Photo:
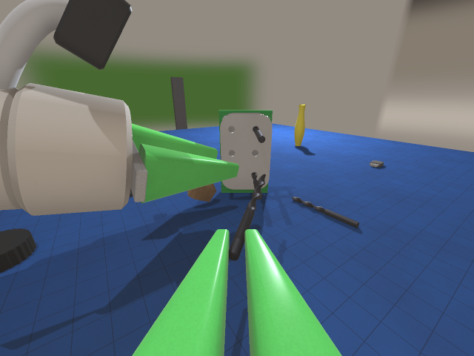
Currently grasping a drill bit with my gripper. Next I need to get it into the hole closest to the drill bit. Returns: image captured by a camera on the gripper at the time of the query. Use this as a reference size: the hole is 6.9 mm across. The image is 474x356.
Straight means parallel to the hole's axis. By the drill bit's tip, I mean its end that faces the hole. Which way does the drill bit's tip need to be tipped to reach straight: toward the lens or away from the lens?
Away from the lens, by 4.5°.

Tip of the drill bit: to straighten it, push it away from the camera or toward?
Away

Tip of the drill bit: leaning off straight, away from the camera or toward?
Toward

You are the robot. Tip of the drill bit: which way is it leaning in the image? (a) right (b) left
a

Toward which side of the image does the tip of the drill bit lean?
Right
